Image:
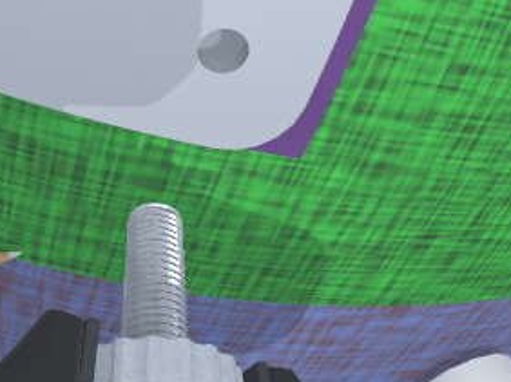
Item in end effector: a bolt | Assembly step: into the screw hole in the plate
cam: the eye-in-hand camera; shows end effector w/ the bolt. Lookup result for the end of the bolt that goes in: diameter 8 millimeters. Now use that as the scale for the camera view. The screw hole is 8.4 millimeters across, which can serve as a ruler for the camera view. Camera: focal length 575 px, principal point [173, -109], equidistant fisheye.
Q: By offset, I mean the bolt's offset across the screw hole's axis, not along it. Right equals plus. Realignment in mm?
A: 11.8 mm

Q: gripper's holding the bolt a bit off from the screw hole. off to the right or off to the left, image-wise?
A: to the left

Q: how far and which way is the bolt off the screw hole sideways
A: 11.8 mm left

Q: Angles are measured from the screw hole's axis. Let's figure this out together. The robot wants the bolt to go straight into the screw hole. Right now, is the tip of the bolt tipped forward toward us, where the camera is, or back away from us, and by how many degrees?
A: Back away from us, 2 degrees.

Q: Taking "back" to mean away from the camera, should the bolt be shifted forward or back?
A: forward
